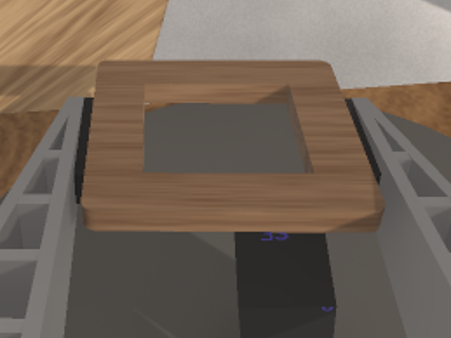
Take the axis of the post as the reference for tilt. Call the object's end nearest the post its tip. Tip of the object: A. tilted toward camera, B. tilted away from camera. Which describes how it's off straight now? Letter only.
A

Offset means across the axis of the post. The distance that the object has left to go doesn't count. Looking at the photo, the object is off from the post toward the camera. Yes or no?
No

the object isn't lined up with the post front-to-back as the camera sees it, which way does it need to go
forward, toward the camera

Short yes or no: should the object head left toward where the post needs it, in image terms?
No

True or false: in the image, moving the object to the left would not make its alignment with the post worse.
False

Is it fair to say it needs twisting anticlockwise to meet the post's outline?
No

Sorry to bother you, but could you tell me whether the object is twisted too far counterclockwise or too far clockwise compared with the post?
Counterclockwise

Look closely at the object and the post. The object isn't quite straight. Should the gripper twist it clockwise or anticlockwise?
clockwise

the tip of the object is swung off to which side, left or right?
left
